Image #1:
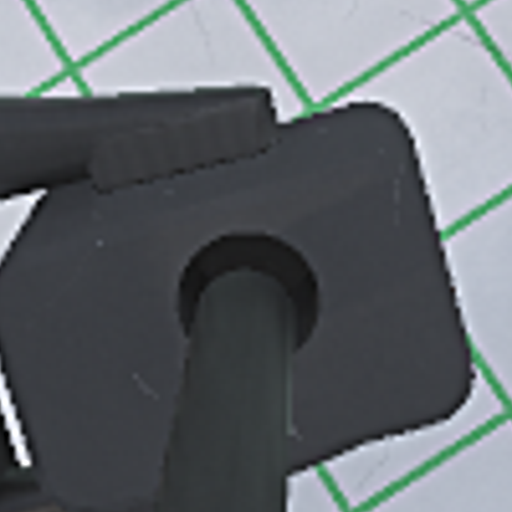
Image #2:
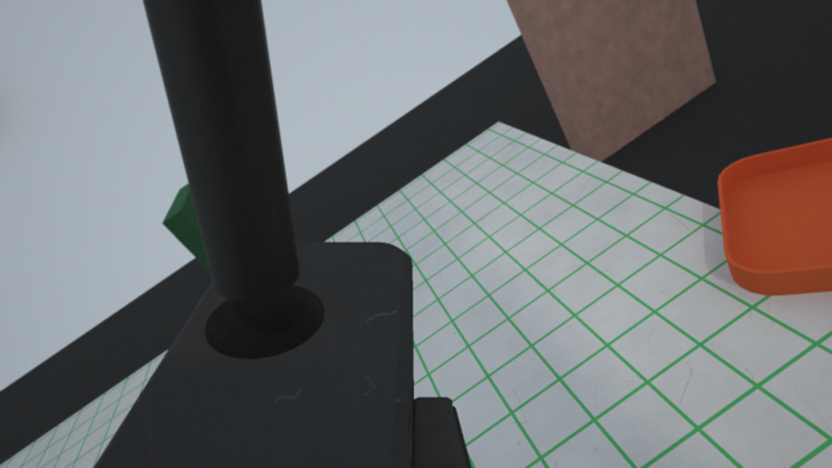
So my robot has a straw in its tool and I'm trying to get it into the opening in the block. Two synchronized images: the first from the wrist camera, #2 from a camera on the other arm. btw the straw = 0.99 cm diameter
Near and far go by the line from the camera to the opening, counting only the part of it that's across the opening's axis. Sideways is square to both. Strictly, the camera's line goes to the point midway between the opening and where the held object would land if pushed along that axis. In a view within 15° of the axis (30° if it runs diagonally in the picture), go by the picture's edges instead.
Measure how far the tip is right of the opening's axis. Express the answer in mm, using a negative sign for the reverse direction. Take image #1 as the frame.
0
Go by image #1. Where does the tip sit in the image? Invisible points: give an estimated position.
(245,318)
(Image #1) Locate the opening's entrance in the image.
(248,301)
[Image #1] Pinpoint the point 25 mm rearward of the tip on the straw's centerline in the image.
(236,390)
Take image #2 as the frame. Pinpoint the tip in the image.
(257,276)
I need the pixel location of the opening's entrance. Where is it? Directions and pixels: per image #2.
(266,318)
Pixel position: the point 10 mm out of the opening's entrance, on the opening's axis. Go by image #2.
(253,250)
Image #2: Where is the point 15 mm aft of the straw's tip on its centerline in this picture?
(234,157)
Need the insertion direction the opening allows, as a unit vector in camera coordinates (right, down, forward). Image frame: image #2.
[0.00, 0.87, 0.50]
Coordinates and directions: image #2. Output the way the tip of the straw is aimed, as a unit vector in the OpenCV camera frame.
[0.00, 0.87, 0.50]
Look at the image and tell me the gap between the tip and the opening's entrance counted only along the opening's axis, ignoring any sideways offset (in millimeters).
6
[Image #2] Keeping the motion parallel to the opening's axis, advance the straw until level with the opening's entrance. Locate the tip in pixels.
(266,318)
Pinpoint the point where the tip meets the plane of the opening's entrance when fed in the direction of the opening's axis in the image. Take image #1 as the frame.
(247,302)
